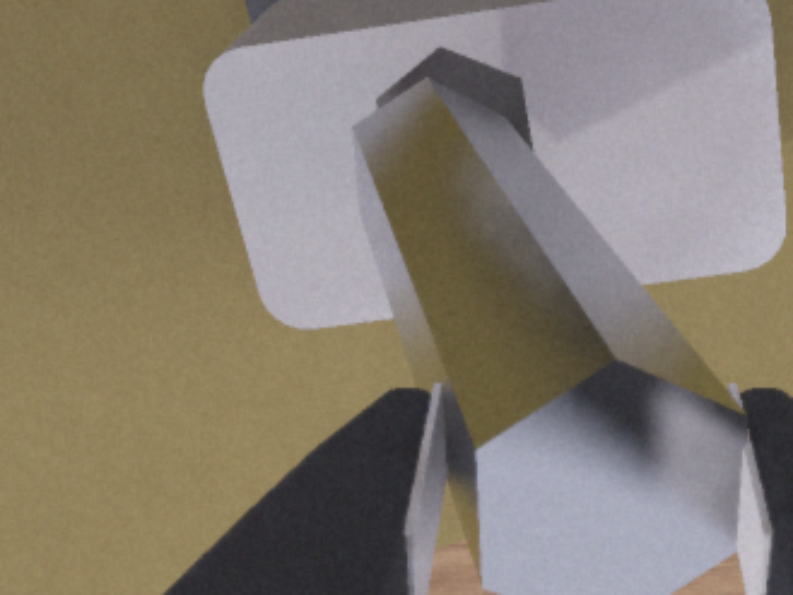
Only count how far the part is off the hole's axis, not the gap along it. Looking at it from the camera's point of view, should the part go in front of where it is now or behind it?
front

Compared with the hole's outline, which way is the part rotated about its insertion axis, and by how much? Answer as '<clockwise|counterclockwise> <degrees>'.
clockwise 8

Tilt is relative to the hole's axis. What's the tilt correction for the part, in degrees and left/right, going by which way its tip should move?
13° right

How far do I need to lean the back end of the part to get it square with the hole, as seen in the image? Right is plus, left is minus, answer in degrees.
-13°

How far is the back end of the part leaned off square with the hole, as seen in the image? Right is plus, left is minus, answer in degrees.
13°

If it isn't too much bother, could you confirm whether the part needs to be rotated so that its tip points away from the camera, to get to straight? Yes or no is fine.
No

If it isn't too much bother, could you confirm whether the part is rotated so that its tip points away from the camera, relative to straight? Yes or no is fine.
Yes

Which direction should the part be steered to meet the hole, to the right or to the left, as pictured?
It should be steered to the right.

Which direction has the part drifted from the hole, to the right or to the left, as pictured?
It has drifted to the left.
